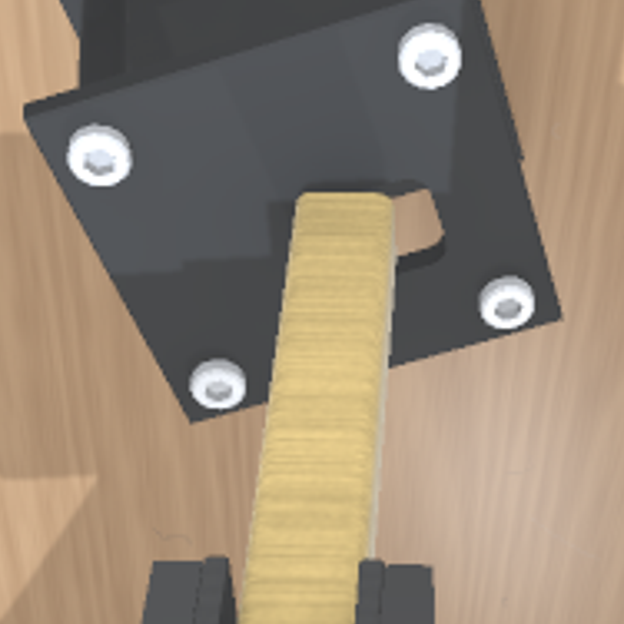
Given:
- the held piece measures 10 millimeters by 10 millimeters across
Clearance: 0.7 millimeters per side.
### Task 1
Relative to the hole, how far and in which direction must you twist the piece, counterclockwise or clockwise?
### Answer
Twist it 15° counterclockwise.

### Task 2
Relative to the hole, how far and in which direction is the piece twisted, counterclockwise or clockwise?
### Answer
It's twisted 15° clockwise.

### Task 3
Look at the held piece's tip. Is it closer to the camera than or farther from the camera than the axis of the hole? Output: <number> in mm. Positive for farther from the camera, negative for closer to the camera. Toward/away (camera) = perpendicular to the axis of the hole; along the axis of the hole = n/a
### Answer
-2.3

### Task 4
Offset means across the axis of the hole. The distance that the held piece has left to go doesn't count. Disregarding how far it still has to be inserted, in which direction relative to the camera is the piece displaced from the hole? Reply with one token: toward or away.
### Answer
toward

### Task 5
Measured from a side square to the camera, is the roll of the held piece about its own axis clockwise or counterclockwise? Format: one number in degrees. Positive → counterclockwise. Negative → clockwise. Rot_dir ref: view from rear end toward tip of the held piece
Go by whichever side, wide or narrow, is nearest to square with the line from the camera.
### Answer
8

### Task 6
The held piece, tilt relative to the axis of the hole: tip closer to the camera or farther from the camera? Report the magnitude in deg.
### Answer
1° farther

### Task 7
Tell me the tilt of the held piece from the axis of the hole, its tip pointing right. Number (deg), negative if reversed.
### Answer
8

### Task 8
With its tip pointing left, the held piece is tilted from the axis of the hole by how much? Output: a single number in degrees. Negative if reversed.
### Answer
-8
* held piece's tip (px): (346, 233)
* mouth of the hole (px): (386, 232)
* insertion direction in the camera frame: [-0.13, -0.76, 0.64]
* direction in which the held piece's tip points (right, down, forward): [0.01, -0.76, 0.65]
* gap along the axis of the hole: 2.5 mm
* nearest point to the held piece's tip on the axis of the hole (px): (388, 246)
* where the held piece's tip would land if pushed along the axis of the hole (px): (345, 218)
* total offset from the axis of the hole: 4.7 mm
